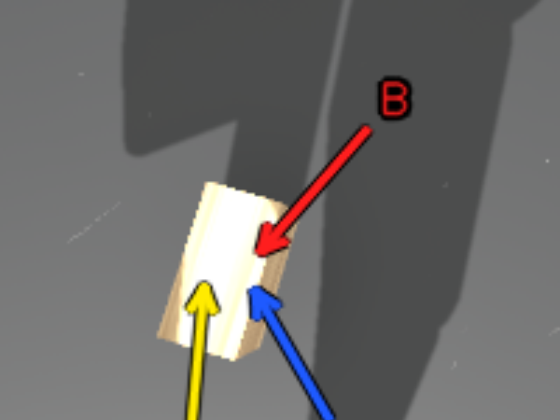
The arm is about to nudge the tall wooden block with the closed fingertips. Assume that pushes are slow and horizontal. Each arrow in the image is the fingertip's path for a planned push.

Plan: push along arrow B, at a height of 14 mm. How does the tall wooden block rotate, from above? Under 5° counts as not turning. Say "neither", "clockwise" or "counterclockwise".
neither
